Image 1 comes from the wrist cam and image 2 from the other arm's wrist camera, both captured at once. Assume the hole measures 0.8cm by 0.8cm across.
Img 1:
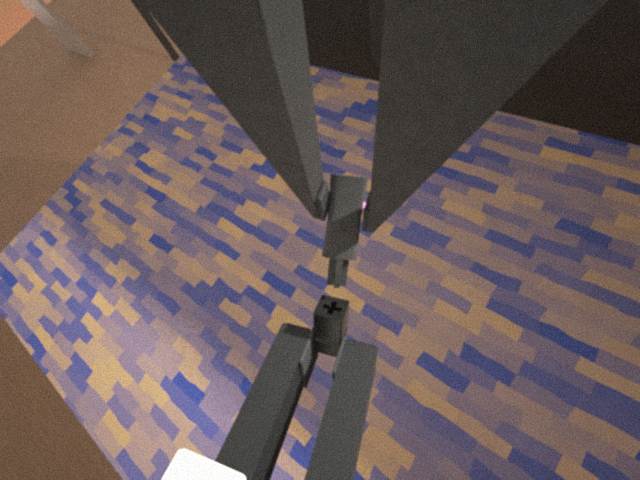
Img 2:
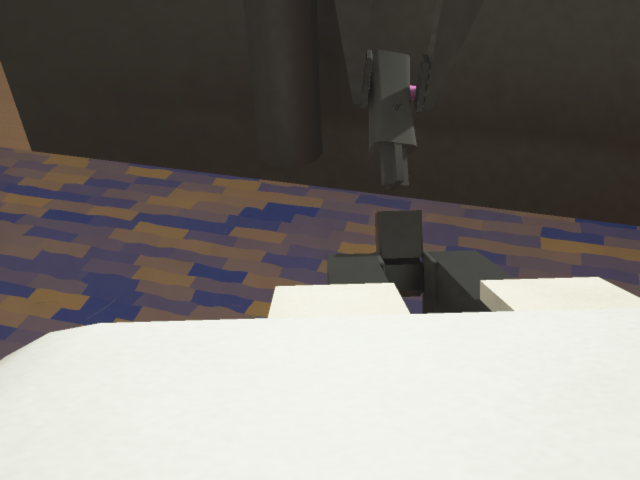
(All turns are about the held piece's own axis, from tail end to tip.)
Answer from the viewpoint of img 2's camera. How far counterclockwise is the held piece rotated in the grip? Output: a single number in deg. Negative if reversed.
-16

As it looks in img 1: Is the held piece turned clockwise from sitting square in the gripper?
No
